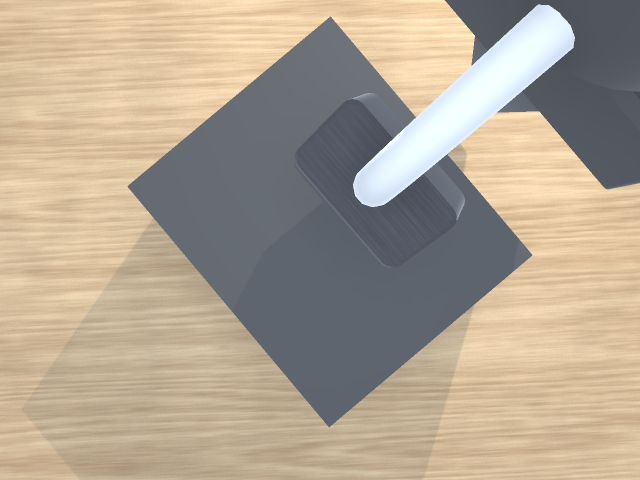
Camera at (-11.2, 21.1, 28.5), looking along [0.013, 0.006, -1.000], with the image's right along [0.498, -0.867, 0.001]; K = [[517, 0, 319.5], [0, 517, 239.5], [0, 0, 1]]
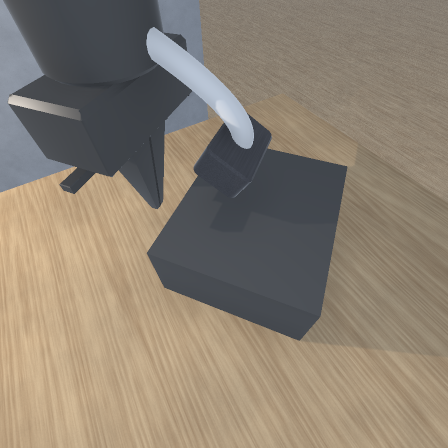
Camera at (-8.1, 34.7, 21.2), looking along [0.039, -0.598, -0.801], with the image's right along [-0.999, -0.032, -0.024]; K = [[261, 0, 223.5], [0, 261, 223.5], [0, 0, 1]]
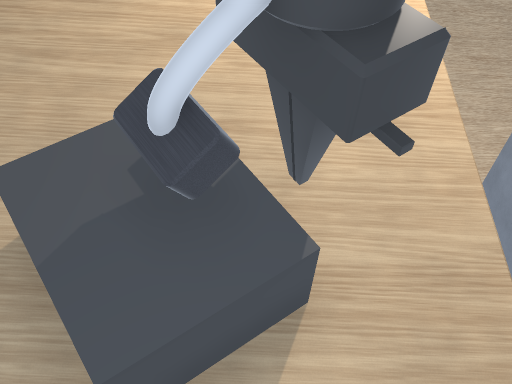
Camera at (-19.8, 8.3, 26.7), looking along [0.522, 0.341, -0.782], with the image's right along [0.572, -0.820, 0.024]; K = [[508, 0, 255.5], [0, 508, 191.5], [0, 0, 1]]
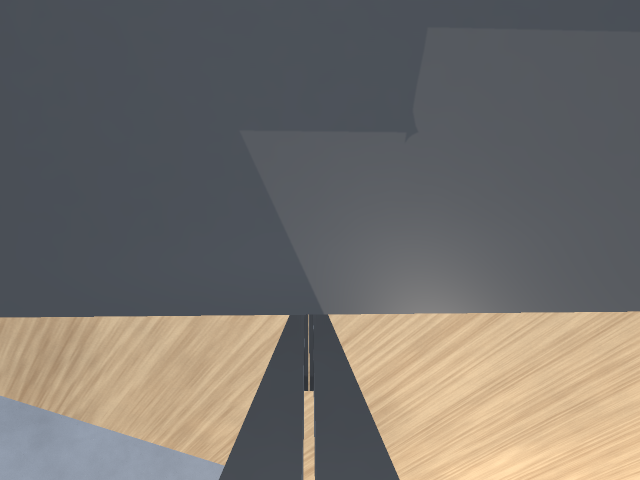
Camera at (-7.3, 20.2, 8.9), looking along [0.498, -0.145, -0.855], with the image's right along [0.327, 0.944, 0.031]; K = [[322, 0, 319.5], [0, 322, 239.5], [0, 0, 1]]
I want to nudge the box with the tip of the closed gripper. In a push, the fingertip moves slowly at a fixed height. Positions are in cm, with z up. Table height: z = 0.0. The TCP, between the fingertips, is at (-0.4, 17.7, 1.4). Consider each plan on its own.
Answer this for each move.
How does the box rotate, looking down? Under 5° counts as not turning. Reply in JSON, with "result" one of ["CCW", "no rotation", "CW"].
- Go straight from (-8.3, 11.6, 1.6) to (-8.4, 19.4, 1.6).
{"result": "CCW"}
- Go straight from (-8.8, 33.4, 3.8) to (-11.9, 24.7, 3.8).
{"result": "CCW"}
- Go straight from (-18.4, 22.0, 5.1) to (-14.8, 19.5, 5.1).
{"result": "CCW"}
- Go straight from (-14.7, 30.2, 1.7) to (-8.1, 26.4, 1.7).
{"result": "CW"}
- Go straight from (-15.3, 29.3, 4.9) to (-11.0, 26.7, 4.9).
{"result": "CW"}
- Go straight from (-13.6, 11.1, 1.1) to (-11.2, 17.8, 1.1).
{"result": "no rotation"}
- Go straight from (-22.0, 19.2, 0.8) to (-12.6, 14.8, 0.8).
{"result": "CCW"}
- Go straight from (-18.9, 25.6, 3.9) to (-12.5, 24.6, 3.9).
{"result": "CW"}
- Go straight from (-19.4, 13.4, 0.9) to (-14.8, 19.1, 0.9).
{"result": "CW"}
